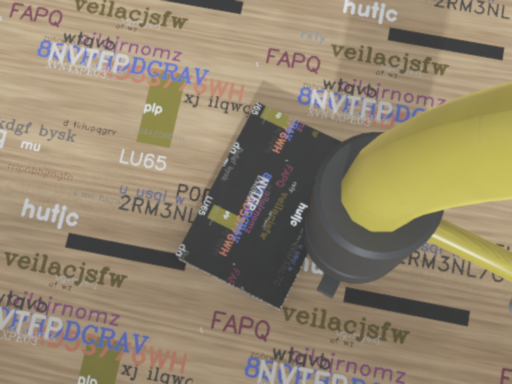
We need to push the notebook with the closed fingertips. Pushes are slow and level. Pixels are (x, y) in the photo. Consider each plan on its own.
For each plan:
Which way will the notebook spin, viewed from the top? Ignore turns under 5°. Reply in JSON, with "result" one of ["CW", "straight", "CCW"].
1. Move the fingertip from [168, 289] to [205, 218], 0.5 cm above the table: {"result": "CW"}
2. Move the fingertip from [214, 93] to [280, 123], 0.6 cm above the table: {"result": "CW"}
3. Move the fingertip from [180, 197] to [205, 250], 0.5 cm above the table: {"result": "CCW"}
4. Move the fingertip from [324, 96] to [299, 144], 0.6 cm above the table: {"result": "straight"}
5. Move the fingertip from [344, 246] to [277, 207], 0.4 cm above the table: {"result": "straight"}
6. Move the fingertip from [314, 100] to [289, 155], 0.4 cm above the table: {"result": "straight"}
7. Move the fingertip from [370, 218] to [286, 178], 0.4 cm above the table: {"result": "CCW"}
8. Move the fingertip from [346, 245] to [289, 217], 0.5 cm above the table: {"result": "straight"}
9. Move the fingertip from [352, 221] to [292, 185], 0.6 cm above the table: {"result": "CCW"}
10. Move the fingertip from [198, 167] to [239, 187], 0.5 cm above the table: {"result": "straight"}
